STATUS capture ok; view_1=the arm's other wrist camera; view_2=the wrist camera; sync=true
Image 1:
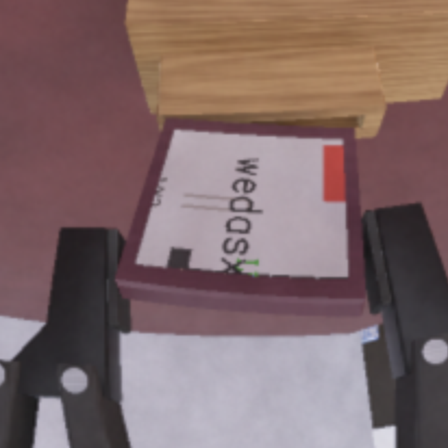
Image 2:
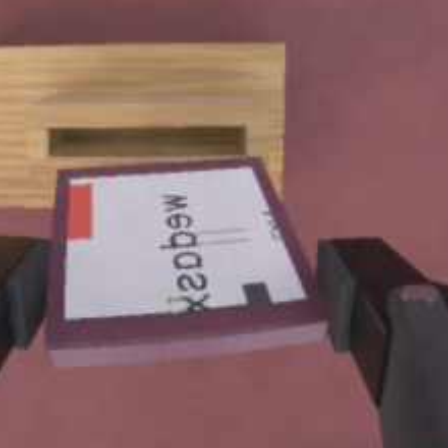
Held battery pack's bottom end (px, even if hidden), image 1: (259, 131)
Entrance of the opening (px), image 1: (272, 128)
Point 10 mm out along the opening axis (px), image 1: (275, 164)
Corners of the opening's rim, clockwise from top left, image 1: (180, 125), (363, 116), (359, 129), (183, 137)
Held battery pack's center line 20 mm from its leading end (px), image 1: (252, 192)
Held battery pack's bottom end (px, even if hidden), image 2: (159, 172)
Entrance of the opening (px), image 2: (145, 142)
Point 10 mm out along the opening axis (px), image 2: (142, 150)
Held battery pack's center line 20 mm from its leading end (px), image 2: (170, 231)
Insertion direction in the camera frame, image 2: [-0.03, -0.15, 0.99]
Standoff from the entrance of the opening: 3.9 mm
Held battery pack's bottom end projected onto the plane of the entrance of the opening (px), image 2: (160, 168)
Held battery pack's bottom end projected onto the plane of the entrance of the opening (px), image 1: (258, 117)
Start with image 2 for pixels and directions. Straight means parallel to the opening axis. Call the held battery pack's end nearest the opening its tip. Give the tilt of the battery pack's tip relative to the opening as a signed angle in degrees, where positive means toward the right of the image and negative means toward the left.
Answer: -8°
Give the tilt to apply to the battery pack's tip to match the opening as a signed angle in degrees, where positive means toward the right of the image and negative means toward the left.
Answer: +8°
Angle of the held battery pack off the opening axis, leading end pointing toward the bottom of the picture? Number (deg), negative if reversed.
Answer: -21
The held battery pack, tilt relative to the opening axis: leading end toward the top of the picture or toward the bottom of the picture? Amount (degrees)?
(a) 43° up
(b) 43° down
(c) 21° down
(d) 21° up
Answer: d
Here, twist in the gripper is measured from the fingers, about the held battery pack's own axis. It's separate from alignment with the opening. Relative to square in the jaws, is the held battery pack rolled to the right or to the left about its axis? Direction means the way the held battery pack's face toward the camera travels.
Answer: Right
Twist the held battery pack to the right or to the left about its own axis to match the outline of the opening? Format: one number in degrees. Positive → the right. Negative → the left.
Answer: 0
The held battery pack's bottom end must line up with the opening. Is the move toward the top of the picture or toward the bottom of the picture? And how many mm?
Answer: Up, 6.1 mm
